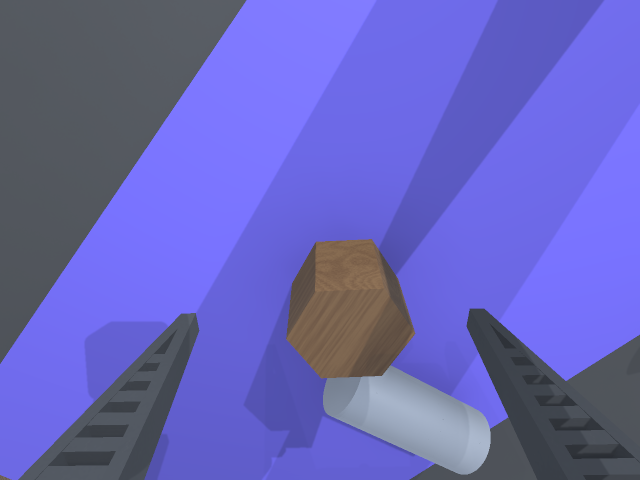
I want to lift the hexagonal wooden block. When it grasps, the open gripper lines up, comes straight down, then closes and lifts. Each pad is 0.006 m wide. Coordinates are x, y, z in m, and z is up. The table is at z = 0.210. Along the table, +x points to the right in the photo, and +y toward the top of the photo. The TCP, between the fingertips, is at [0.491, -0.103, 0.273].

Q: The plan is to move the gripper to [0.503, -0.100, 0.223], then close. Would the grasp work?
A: No
